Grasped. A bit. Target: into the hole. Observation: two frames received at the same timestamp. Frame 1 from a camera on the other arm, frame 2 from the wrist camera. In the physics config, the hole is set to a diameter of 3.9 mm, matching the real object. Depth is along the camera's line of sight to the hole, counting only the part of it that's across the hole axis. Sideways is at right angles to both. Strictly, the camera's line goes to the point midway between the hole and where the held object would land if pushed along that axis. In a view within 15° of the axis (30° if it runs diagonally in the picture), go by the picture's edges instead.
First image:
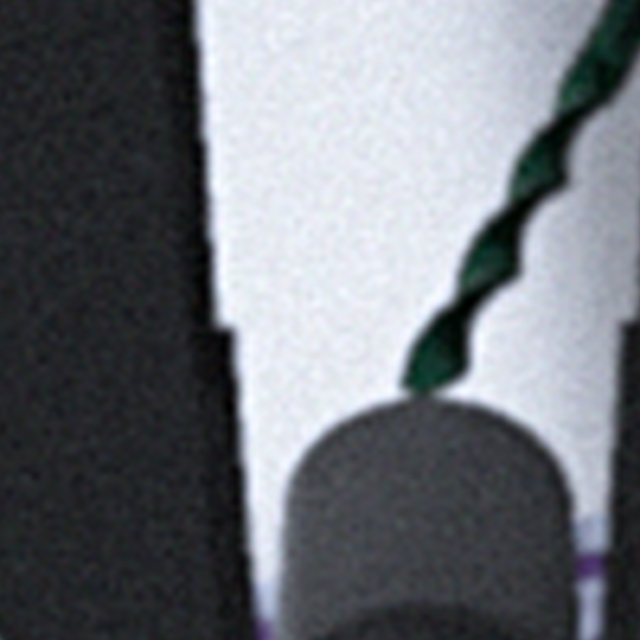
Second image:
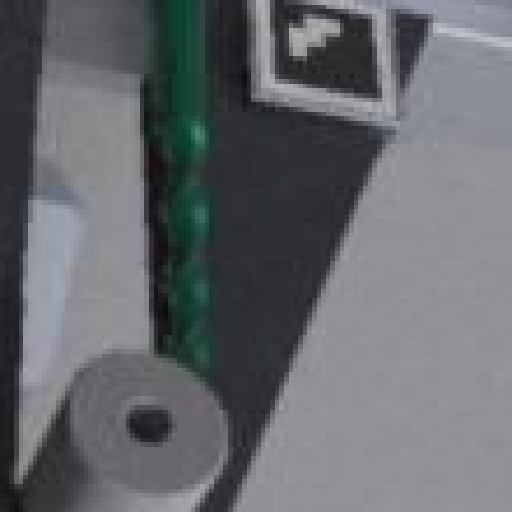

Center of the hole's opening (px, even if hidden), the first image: [428, 512]
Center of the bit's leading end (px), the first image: [427, 383]
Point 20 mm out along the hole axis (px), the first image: [427, 266]
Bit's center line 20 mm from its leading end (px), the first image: [545, 169]
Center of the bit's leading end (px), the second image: [186, 357]
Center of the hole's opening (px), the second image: [148, 421]
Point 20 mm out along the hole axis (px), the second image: [228, 285]
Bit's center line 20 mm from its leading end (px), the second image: [181, 198]
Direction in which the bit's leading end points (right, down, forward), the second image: [0.04, 0.63, 0.78]
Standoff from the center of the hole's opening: 9.9 mm
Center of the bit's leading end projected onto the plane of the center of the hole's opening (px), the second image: [148, 421]
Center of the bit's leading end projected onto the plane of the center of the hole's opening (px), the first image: [427, 511]
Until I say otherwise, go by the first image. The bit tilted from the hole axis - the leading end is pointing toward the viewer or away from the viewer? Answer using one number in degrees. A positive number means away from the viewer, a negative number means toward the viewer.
0
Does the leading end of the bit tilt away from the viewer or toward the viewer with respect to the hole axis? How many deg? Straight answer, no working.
0°
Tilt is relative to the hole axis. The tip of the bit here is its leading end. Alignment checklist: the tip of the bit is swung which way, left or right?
left
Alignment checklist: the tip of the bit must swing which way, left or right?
right
